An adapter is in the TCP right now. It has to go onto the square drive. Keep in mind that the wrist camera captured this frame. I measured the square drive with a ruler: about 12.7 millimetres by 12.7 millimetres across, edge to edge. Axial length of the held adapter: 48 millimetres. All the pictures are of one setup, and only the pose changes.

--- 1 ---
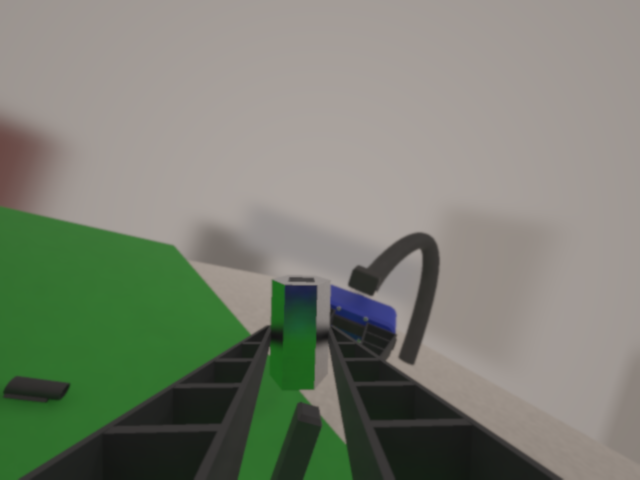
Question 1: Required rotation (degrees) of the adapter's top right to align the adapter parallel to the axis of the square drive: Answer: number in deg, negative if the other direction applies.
17
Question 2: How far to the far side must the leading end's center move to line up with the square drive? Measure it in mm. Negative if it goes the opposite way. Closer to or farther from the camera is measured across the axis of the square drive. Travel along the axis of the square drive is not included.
2.7
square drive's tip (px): x=310, y=410

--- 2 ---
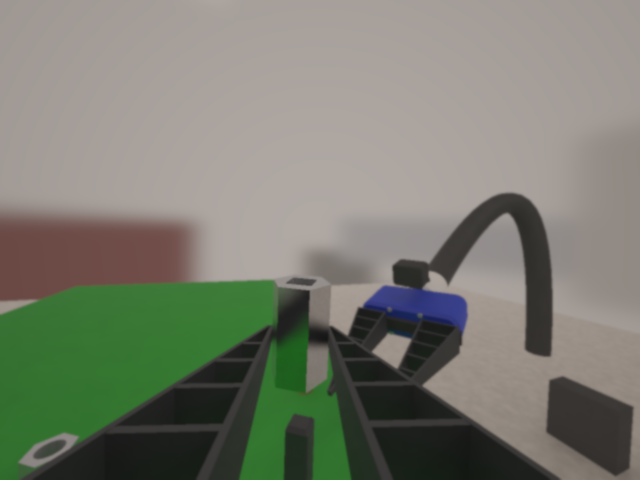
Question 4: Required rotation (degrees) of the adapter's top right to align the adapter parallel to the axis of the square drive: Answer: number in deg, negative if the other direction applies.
0
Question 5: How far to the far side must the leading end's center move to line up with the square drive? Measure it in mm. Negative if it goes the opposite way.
4.6
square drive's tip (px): x=300, y=421
